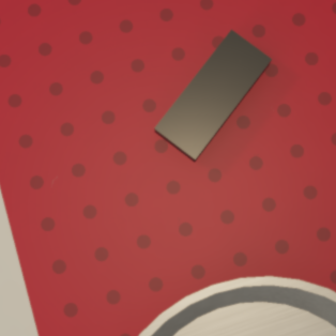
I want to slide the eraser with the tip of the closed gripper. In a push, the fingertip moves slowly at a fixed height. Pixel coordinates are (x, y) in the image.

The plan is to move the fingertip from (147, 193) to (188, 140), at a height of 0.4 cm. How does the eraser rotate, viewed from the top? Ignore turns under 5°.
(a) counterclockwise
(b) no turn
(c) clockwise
b
